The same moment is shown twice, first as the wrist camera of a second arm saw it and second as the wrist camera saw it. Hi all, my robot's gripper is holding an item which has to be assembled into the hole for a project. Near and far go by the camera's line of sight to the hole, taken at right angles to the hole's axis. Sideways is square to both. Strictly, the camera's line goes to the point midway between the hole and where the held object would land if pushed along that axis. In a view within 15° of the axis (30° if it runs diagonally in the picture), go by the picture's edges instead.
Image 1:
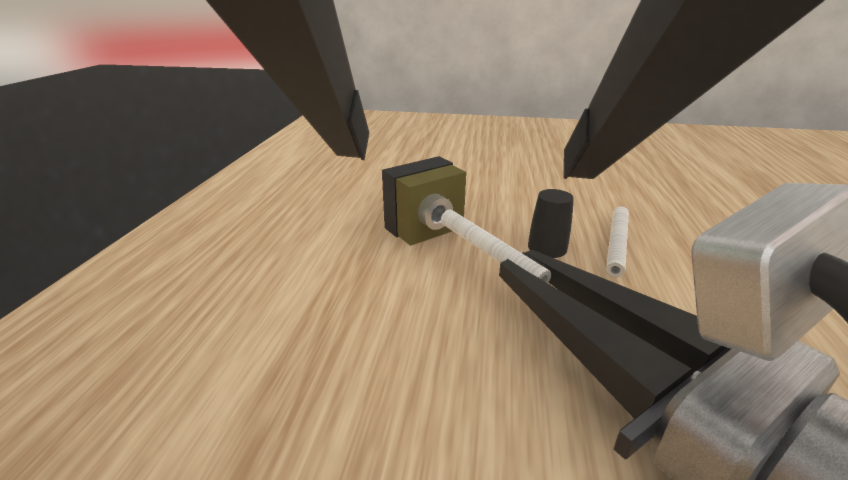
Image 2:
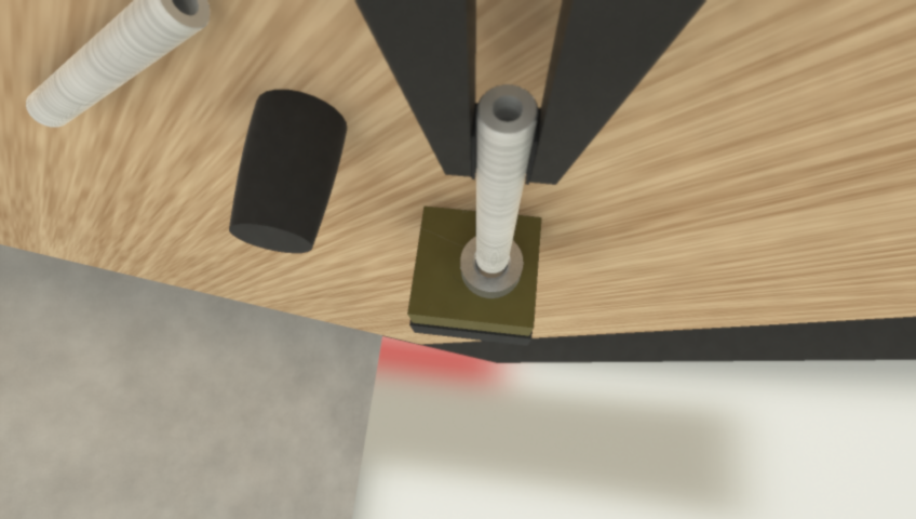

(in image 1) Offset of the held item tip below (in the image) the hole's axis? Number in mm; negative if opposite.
-1
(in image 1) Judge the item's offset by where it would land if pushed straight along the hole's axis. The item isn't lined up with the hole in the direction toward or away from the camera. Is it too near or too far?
Too near
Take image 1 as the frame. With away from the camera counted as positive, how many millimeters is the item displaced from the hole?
-1 mm
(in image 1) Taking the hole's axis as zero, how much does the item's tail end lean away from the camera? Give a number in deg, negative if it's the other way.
0
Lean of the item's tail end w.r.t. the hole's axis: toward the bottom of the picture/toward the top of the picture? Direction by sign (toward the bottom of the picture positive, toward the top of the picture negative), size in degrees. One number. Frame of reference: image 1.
0
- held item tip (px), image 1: (447, 217)
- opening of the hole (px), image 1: (439, 214)
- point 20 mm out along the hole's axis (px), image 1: (455, 224)
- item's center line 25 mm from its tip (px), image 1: (469, 231)
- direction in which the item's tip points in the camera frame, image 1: [-0.56, -0.42, 0.71]
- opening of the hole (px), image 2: (491, 261)
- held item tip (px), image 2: (492, 257)
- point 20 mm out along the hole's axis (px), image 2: (493, 244)
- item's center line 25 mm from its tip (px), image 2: (494, 233)
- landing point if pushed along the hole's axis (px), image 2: (491, 266)
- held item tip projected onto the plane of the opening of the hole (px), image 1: (439, 212)
